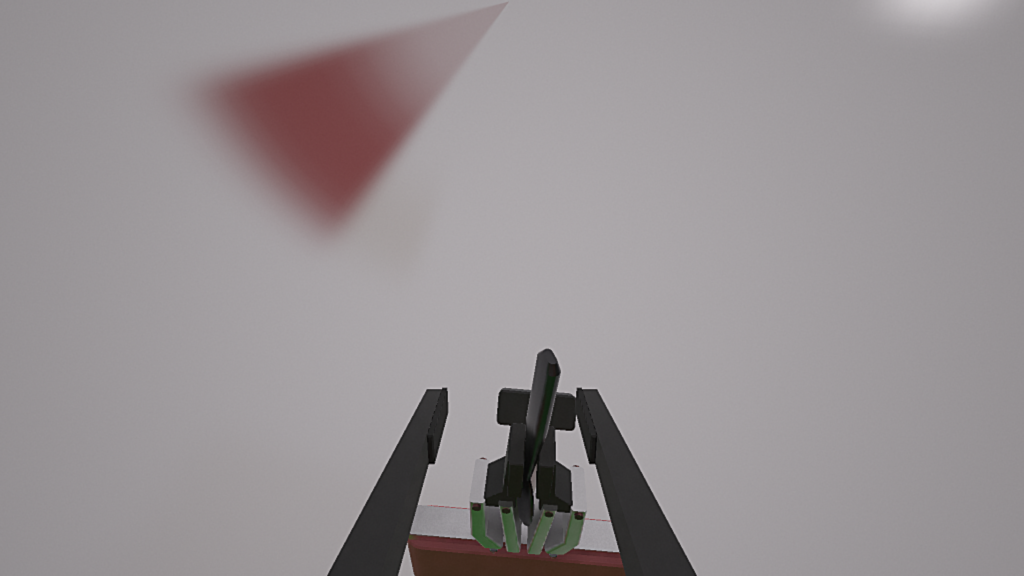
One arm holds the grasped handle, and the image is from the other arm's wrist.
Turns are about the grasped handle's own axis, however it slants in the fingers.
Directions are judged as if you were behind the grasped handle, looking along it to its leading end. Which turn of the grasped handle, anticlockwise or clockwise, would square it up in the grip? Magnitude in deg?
anticlockwise, 23°
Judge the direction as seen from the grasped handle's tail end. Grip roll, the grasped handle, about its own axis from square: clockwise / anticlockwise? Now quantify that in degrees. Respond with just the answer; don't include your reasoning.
clockwise, 23°
